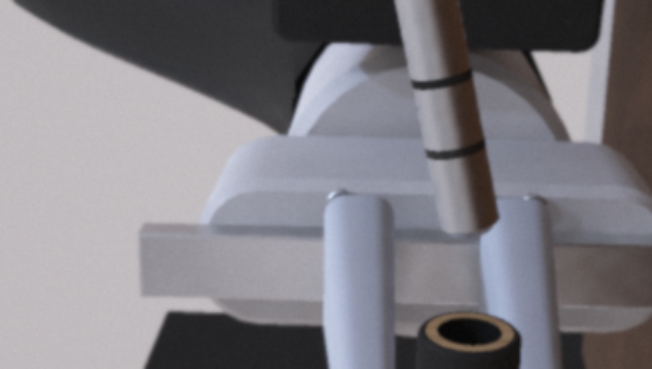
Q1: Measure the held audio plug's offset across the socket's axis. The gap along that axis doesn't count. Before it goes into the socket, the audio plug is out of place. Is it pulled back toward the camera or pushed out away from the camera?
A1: Pushed out
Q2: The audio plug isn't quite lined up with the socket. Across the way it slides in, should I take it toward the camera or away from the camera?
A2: toward
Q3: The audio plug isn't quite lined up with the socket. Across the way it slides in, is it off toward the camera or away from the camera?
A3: away
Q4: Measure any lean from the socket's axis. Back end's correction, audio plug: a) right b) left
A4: a
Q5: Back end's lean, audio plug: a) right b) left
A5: b
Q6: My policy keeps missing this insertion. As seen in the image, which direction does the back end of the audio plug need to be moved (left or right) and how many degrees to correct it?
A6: Right, 12 degrees
